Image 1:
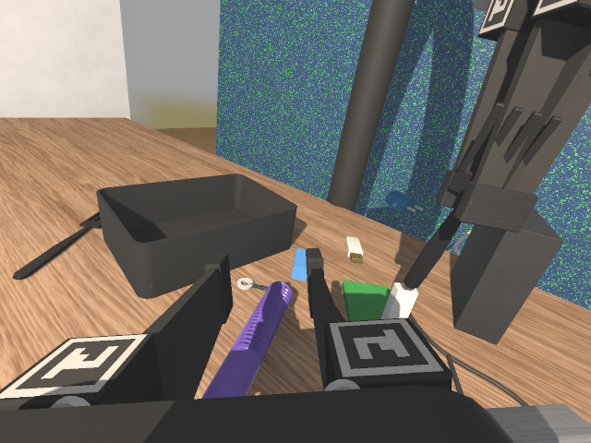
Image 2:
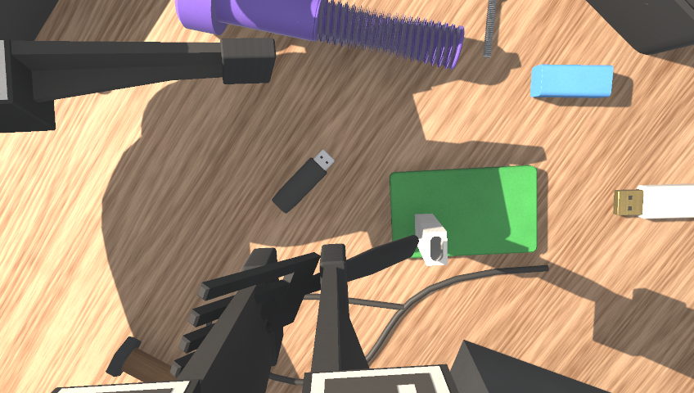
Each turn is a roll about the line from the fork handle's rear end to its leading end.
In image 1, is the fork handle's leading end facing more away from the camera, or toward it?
Away
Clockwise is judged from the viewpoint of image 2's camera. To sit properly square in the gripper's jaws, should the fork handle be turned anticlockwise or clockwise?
Anticlockwise
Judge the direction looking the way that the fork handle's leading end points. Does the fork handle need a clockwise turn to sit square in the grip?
No
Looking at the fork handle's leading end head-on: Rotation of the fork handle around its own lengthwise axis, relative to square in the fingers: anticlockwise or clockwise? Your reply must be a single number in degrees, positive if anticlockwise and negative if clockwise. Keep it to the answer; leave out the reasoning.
28
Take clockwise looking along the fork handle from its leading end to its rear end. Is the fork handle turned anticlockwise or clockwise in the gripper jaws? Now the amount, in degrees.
Anticlockwise, 28°
